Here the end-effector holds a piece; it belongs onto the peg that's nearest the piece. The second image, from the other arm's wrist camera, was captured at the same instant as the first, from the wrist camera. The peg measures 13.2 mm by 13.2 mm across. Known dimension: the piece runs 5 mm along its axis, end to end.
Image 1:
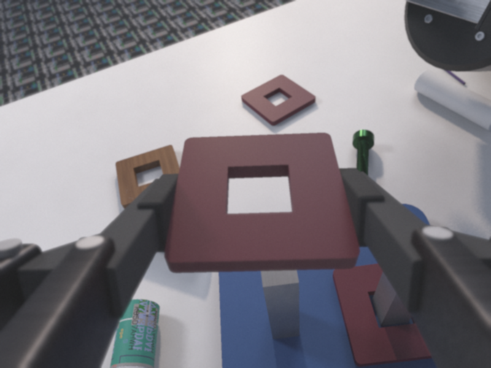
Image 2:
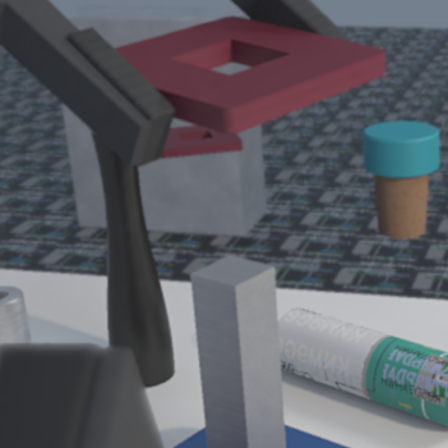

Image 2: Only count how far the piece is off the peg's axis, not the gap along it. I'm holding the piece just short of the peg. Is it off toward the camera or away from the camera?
It's off away from the camera.
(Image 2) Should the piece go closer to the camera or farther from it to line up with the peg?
Closer
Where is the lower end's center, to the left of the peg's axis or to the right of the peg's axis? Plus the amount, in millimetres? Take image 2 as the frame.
right, 3.1 mm
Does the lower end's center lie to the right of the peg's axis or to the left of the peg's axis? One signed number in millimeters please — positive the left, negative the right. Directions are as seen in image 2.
-3.1
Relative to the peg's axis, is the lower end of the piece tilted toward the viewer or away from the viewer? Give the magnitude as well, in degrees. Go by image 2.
away, 6 deg
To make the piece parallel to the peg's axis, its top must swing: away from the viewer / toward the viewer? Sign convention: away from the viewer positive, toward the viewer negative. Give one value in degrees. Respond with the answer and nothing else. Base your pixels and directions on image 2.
6
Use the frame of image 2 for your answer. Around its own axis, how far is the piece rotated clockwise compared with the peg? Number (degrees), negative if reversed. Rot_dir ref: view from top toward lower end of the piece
4
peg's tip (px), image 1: (278, 268)
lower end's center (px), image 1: (259, 199)
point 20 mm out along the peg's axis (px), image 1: (275, 240)
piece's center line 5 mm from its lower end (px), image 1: (258, 188)
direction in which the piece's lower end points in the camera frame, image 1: [0.05, 0.69, 0.72]
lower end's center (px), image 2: (232, 80)
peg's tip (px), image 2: (232, 270)
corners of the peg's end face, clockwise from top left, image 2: (190, 274), (230, 255), (274, 266), (235, 286)
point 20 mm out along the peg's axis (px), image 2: (225, 184)
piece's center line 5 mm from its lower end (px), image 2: (230, 56)
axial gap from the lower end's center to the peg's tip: 41.9 mm
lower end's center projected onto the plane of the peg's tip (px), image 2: (246, 266)
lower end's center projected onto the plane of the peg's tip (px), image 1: (269, 266)
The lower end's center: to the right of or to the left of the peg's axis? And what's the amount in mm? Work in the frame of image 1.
left, 3.4 mm
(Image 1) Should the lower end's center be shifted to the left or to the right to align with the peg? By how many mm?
right, 3.4 mm
